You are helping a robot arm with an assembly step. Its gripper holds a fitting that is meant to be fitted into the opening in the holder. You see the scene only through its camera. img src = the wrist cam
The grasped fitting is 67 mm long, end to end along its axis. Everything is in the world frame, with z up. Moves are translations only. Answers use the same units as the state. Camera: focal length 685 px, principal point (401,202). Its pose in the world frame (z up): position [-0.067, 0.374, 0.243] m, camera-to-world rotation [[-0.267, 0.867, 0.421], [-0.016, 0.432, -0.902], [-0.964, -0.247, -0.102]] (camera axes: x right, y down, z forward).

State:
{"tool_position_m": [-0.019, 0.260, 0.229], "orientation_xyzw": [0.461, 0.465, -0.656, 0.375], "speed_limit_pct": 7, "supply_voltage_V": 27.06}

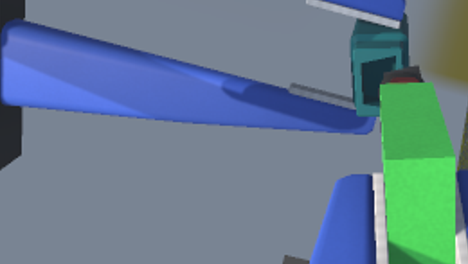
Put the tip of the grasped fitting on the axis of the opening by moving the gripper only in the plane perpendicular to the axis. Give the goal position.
[-0.017, 0.260, 0.234]
